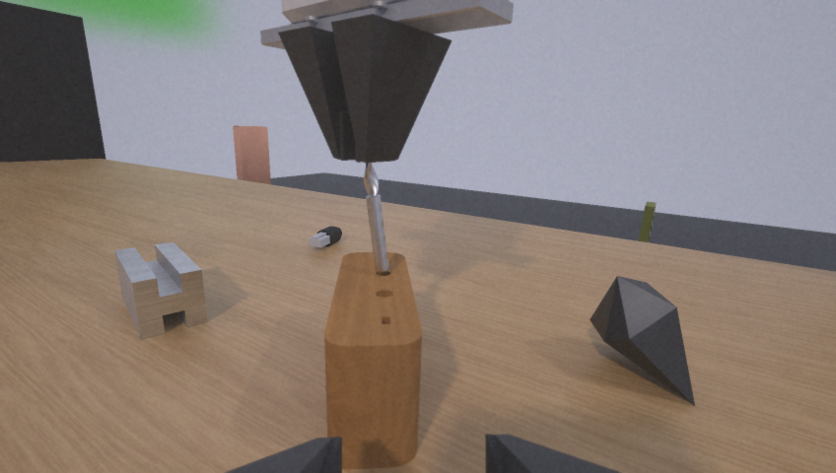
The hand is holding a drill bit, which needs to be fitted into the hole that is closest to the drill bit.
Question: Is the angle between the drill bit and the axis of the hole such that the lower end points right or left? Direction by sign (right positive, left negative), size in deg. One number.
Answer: 8
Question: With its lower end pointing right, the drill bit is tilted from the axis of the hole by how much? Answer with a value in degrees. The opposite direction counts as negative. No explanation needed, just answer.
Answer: 8
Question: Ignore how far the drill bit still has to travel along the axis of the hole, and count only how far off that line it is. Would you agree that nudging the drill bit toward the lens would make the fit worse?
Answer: Yes
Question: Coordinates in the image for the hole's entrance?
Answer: (383, 273)
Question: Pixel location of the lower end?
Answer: (382, 270)
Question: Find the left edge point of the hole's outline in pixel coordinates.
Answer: (375, 273)
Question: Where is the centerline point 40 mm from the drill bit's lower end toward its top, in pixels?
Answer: (370, 172)
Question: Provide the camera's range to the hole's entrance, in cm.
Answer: 16.9 cm
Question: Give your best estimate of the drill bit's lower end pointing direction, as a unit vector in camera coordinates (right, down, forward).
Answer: [0.10, 0.97, 0.20]
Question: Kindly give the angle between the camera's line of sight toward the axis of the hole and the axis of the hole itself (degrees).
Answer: 69 degrees
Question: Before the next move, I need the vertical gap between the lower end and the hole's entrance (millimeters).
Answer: 1.9 mm
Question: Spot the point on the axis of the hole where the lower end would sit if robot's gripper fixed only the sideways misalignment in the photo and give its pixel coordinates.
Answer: (383, 269)
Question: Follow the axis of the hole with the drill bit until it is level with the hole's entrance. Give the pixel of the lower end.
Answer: (382, 275)
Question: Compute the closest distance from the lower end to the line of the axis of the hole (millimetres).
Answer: 2.0 mm
